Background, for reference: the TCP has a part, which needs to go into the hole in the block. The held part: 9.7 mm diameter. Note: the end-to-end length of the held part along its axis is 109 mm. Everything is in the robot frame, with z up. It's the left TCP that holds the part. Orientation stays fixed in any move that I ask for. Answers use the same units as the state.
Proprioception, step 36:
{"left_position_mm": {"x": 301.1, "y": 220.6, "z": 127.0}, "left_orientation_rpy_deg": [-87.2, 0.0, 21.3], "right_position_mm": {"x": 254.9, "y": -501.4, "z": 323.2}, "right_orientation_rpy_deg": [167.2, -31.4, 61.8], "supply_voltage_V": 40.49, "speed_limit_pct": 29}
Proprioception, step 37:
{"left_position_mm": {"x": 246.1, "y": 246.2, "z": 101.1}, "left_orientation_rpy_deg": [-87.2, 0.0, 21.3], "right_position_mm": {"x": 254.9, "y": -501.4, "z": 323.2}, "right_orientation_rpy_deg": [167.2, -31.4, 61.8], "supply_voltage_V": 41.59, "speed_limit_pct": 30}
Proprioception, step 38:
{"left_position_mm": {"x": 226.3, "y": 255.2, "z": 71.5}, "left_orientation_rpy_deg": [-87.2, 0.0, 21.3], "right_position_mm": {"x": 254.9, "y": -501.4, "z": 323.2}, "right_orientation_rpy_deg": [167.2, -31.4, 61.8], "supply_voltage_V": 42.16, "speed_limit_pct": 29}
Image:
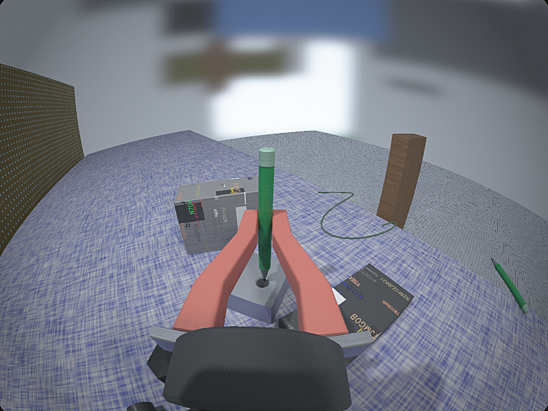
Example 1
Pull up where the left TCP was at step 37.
{"x": 246.1, "y": 246.2, "z": 101.1}
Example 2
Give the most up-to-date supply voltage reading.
42.16 V
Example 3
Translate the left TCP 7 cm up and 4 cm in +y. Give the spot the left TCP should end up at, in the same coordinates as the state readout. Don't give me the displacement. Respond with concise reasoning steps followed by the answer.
Now at {"x": 226.3, "y": 255.2, "z": 71.5}
Move by {"x": 0.0, "y": 40.0, "z": 70.0}
x: 226.3 + 0.0 = 226.3
y: 255.2 + 40.0 = 295.2
z: 71.5 + 70.0 = 141.5
Final answer: {"x": 226.3, "y": 295.2, "z": 141.5}
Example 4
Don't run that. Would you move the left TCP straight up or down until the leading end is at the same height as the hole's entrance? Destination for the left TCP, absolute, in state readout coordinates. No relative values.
{"x": 226.3, "y": 255.2, "z": 71.3}
